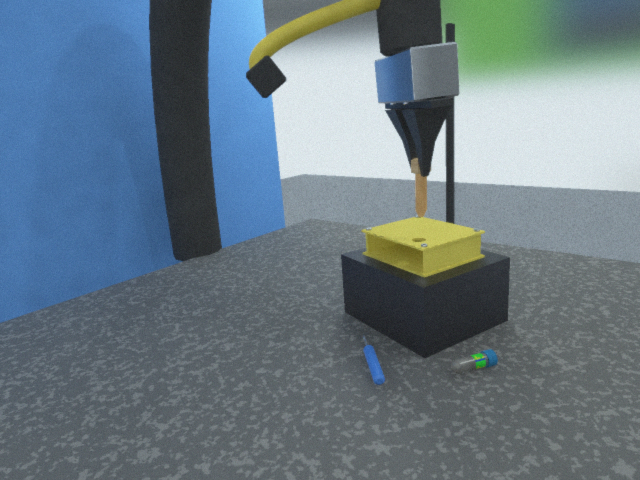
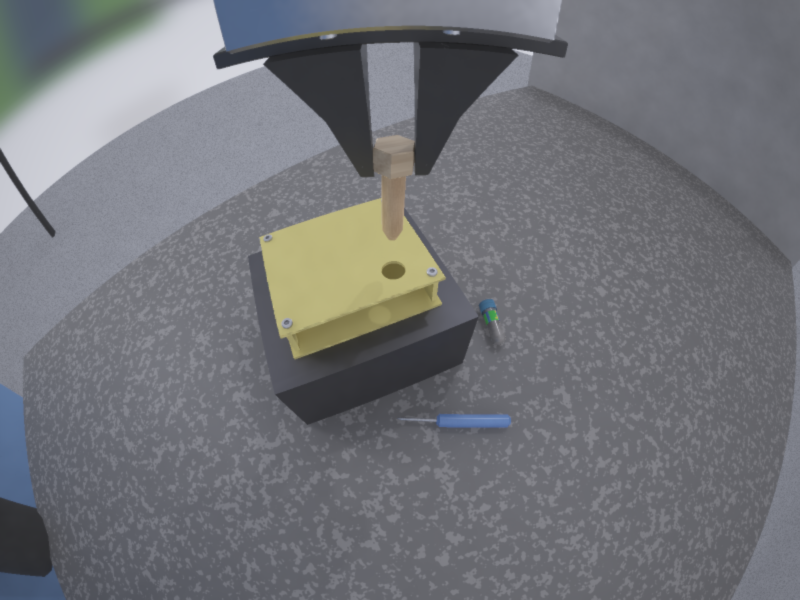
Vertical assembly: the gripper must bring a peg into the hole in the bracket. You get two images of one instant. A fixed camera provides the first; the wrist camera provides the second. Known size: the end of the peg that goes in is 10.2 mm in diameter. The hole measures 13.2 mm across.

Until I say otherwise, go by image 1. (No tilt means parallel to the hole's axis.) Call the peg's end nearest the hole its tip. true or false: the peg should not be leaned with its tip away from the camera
true
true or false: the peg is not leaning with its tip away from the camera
false
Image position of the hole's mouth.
(418, 239)
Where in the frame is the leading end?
(421, 216)
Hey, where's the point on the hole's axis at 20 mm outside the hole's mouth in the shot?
(418, 218)
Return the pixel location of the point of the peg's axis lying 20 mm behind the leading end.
(421, 194)
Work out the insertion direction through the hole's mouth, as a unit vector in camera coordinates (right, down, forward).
[0.07, 0.96, 0.28]
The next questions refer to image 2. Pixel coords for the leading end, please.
(392, 237)
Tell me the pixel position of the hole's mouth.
(393, 270)
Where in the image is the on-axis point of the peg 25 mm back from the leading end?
(393, 196)
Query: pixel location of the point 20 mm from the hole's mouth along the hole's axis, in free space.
(392, 243)
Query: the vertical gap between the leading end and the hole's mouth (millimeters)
22.2
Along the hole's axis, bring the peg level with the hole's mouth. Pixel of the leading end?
(393, 266)
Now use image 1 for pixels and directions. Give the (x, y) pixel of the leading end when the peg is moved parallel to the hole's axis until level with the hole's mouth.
(421, 239)
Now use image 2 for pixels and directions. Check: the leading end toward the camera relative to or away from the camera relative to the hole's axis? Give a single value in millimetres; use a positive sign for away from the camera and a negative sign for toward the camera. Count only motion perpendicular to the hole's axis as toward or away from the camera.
2.6
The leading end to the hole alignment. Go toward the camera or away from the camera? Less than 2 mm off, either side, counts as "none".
Toward
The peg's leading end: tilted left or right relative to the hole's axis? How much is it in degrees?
3 degrees left
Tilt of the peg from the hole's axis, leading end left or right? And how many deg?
3 degrees left
